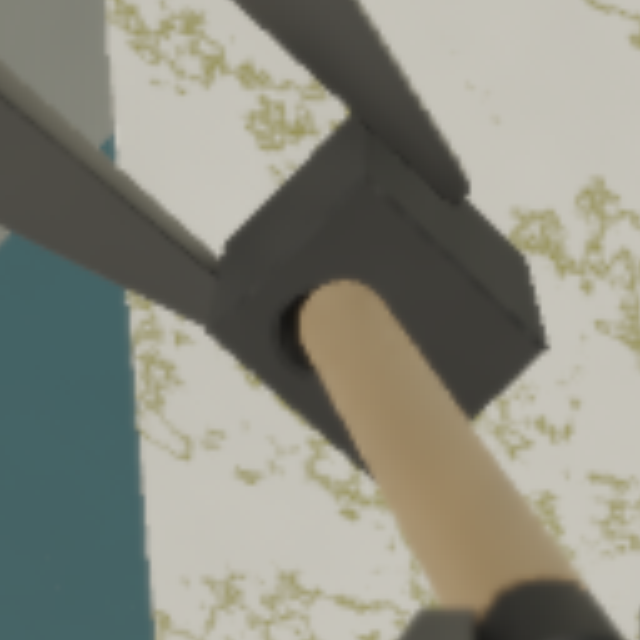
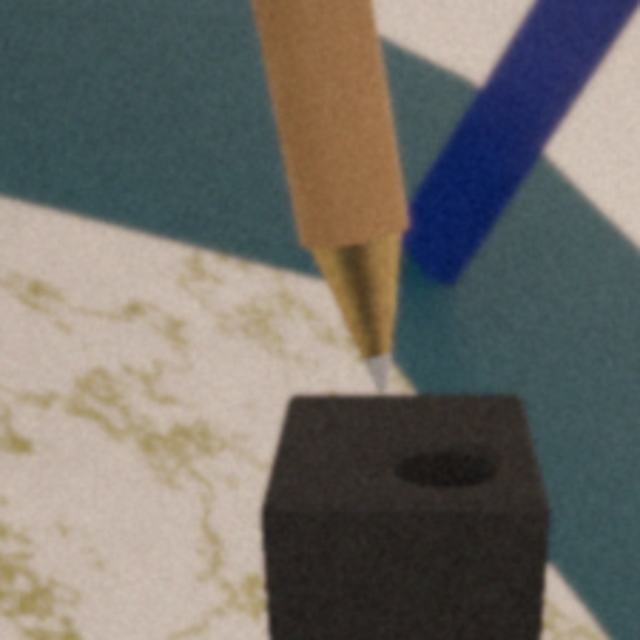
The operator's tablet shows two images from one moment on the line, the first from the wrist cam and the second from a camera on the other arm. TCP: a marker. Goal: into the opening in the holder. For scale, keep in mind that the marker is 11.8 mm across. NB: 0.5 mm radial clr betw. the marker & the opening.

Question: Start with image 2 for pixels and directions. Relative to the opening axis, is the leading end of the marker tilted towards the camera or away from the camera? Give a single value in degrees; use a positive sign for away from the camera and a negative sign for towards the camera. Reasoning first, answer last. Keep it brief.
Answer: If it were straight, the marker would be seen about 70° from end-on
It's seen about 74° from end-on
Its tail end leans 74 - 70 = 4° away from the camera, so its leading end points towards the camera
=> -4

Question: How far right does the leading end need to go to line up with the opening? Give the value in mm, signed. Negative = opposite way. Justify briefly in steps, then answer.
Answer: Leading end at [382, 390], opening at [445, 463]
Gap along the axis ≈ 11.5 mm
Pushed straight in, it lands at [383, 483]
Its miss has a component of 61.8 px left
Scale that way ≈ 8.25 px/mm
Offset = 61.8 / 8.25 = 7.5 mm
=> 7.5

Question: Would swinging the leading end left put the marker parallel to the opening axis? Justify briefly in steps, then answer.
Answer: Leading end at [382, 390]
30 mm back along its center line: [332, 108]
If it were straight, that would be at [379, 106]
The difference has a component of 48.1 px left
At about 9.81 px/mm, that's 48.1 / 9.81 = 4.9 mm
Its tail end leans asin(4.9 / 30) = 9° that way, so its leading end points right
=> yes

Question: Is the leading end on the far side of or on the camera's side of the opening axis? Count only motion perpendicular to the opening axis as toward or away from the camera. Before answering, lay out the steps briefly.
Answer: Image 2: leading end at [382, 390], opening at [445, 463]
Image 1: leading end at [325, 295], opening at [321, 334]
Let g be the gap along the axis, d the offset away from image 2's camera, and s the offset to the right in image 2
s ≈ -7.5 mm
In image 2 it looks 8.1 mm out along the axis: 0.92 g + 0.39 d + 0.01 s = 8.1
In image 1 it looks 0.3 mm across the axis (right is positive): 0.76 d - 0.66 s = 0.3
Solving: g = 11.5 mm, d = -6.1 mm
=> camera's side

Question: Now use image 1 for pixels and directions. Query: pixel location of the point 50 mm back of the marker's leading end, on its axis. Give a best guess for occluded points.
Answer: [385, 392]

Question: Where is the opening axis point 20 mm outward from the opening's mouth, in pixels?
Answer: [319, 381]

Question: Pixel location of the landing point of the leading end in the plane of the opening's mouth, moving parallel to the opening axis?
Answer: [326, 270]
